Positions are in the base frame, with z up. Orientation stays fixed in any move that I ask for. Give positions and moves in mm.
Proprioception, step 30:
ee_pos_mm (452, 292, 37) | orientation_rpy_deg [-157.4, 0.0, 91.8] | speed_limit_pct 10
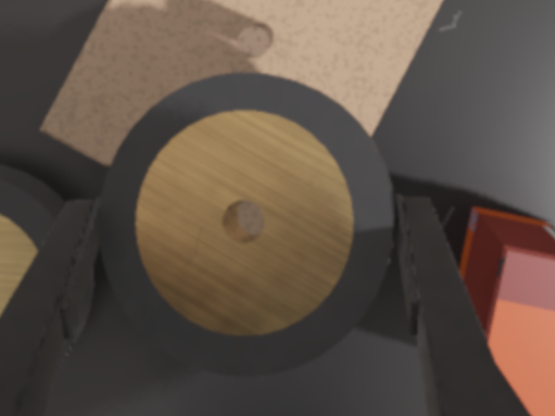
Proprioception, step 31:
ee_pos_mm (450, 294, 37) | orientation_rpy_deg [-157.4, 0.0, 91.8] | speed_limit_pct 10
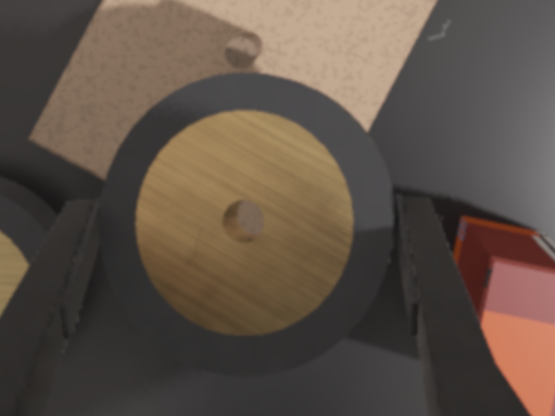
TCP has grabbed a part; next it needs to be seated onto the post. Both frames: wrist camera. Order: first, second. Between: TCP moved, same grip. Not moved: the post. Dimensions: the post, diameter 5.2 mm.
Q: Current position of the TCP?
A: (450, 294, 37)
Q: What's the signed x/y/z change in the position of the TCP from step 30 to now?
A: (-2, 2, 0)
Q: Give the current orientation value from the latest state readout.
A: [-157.4, 0.0, 91.8]
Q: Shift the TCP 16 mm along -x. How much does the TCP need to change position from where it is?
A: (-16, 0, 0)
